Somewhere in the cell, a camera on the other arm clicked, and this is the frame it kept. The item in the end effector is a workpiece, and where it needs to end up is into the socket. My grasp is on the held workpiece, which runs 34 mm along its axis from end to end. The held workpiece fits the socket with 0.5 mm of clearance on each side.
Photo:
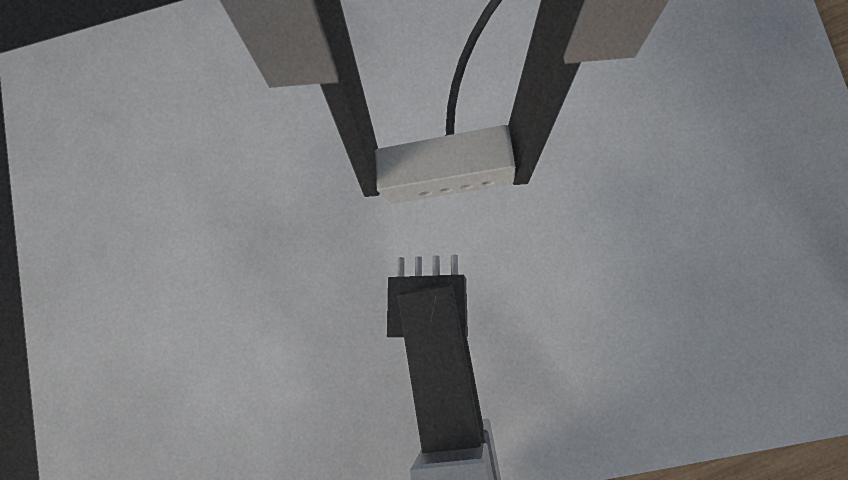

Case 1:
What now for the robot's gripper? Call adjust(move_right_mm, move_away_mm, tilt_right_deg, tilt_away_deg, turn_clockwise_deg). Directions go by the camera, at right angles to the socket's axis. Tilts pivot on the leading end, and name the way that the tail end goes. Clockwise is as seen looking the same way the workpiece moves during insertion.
adjust(15.0, -26.5, 6, 3, 1)

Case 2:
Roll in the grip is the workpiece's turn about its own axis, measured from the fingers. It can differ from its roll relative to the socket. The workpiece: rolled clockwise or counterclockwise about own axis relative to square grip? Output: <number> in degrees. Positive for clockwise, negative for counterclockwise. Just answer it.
0
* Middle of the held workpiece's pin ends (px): (427, 256)
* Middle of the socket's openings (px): (456, 188)
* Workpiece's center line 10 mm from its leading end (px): (427, 279)
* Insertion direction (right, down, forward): [-0.10, -0.97, 0.21]
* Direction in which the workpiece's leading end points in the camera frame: [0.00, -0.97, 0.25]

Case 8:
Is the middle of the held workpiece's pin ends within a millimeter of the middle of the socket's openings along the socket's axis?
No
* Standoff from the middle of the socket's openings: 20.5 mm
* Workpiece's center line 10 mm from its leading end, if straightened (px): (429, 279)
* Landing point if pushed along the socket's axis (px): (422, 212)
